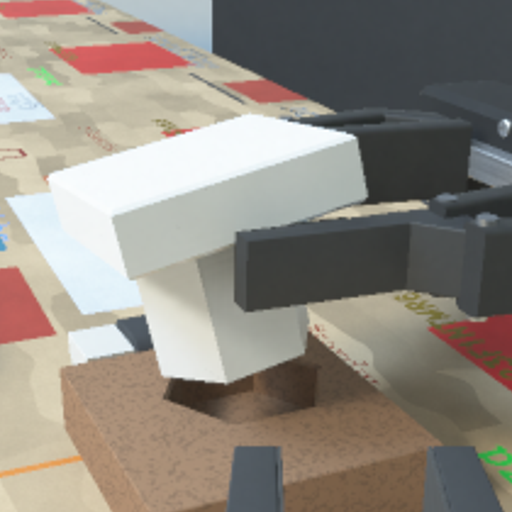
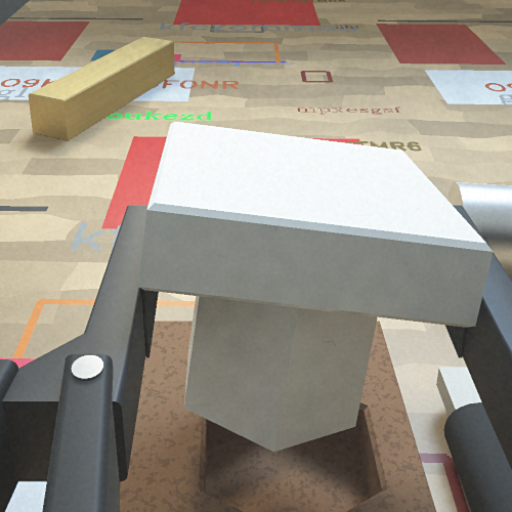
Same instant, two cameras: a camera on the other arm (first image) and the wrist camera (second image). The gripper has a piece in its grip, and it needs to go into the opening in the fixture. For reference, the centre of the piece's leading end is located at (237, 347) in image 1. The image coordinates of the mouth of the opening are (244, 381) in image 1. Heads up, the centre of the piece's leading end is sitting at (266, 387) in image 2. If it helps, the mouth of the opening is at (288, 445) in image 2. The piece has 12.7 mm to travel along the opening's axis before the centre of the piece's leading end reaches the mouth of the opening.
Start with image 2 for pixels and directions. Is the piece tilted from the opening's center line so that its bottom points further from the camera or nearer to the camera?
nearer
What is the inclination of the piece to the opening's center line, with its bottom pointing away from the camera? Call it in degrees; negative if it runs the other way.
-11
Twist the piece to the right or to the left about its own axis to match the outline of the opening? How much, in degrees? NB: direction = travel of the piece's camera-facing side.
0°
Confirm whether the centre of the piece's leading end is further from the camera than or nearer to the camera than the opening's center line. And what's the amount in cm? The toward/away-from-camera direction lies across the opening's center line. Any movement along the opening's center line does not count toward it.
further, 0.3 cm
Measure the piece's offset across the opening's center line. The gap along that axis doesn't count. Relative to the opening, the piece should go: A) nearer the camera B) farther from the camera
A
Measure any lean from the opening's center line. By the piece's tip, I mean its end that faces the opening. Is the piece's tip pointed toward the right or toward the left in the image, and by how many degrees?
Toward the left, 7°
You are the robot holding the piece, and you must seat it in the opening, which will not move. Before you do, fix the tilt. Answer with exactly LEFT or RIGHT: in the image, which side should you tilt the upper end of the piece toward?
LEFT
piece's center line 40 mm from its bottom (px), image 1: (200, 193)
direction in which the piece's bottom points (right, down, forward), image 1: [0.21, 0.91, 0.35]
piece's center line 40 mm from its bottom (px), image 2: (295, 214)
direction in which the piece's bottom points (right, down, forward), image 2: [-0.13, 0.96, 0.23]
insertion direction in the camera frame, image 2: [0.00, 0.92, 0.40]
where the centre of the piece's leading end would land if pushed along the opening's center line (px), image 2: (265, 430)
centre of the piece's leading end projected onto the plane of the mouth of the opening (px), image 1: (238, 392)
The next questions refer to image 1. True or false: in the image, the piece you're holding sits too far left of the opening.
True
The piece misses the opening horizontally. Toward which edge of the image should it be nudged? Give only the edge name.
right
